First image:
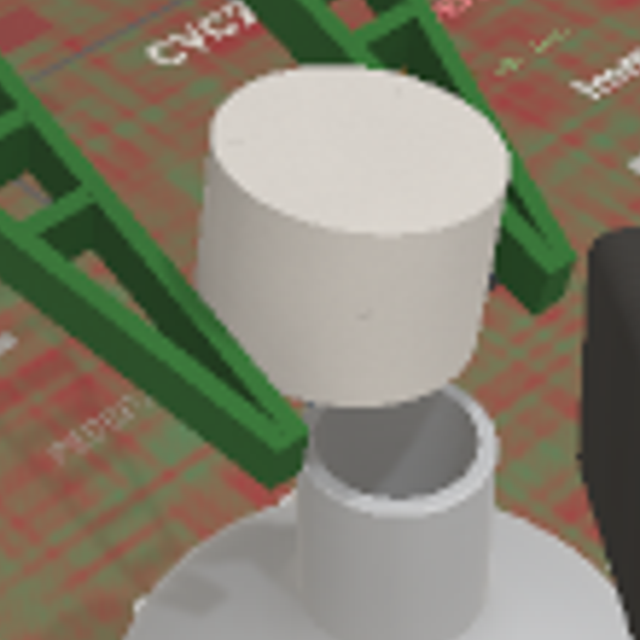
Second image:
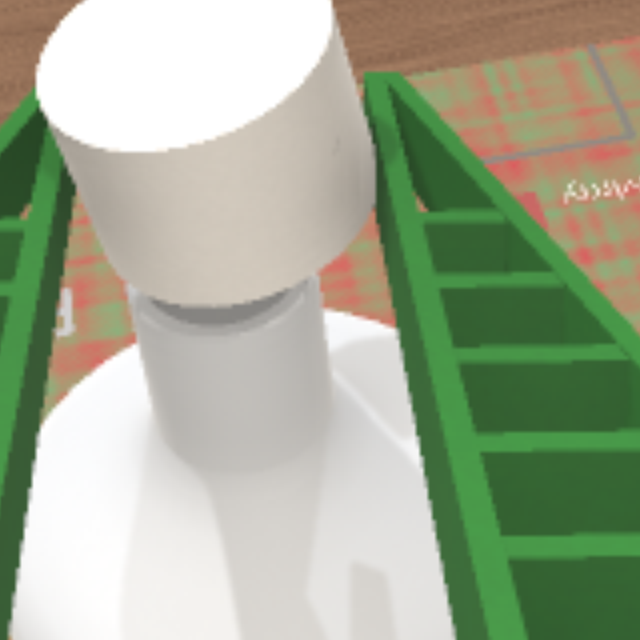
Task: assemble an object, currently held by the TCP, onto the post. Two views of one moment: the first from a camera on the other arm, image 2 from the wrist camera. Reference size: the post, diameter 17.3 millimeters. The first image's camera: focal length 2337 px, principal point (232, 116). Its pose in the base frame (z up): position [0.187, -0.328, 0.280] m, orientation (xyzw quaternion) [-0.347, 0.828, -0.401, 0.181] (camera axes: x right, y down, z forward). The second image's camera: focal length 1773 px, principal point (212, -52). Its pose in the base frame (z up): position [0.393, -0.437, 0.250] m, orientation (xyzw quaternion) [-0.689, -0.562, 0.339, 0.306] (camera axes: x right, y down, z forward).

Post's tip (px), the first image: (396, 438)
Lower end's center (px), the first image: (334, 316)
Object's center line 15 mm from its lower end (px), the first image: (357, 168)
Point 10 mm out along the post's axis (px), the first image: (398, 353)
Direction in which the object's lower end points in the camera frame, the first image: [-0.10, 0.84, 0.54]
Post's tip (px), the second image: (220, 265)
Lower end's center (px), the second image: (239, 198)
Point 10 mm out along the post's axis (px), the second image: (206, 184)
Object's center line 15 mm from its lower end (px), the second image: (190, 63)
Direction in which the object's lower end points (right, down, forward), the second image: [0.26, 0.78, 0.56]
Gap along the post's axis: 12 mm
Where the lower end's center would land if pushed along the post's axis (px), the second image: (255, 301)
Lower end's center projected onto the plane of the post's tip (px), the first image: (334, 422)
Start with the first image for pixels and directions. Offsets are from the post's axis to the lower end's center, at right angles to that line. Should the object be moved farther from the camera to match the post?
No
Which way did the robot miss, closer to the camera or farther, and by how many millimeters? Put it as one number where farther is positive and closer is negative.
+2 mm
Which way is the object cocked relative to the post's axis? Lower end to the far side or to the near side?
Near side
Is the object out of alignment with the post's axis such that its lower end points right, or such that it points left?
Left
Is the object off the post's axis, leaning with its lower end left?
Yes
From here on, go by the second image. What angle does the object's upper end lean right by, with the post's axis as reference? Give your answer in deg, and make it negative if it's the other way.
-8
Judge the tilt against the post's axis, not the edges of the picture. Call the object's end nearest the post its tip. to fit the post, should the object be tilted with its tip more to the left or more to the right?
left
